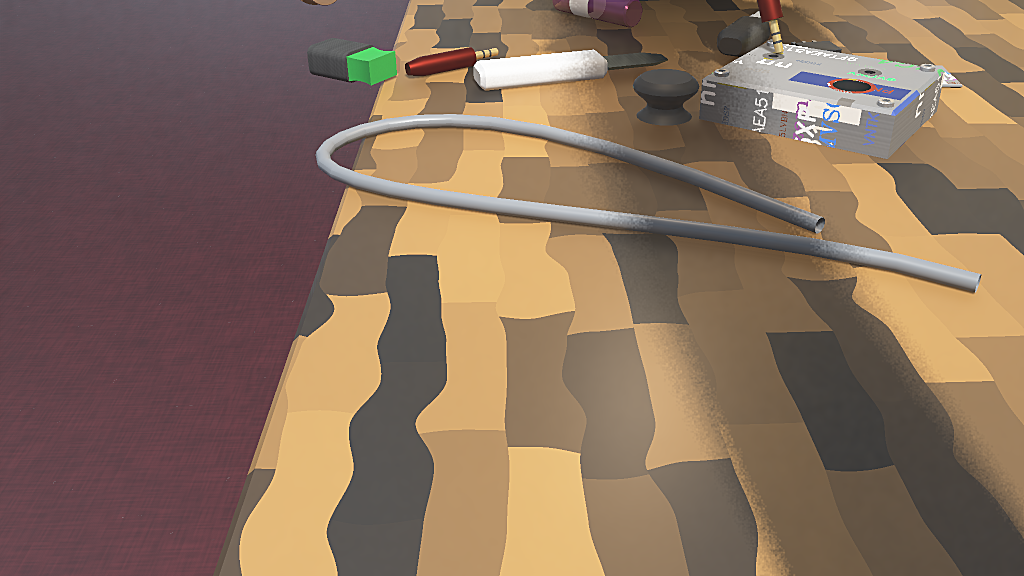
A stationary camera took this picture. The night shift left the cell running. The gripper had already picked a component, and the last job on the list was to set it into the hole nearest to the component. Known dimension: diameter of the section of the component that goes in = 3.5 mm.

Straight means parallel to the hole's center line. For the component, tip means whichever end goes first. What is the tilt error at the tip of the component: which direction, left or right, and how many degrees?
Right, 18.8°
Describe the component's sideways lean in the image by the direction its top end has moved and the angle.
Left, 18.8°
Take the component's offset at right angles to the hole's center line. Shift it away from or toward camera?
Toward
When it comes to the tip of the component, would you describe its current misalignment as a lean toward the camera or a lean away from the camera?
Toward
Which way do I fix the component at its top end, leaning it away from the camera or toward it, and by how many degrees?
Toward the camera, 15.8°
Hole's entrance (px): (773, 56)
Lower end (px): (779, 53)
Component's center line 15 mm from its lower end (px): (772, 17)
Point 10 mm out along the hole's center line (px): (776, 32)
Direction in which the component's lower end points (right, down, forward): [0.26, 0.95, 0.16]
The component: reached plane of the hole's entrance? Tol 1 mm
Yes
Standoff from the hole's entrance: 1 mm
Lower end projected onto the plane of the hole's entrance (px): (779, 54)
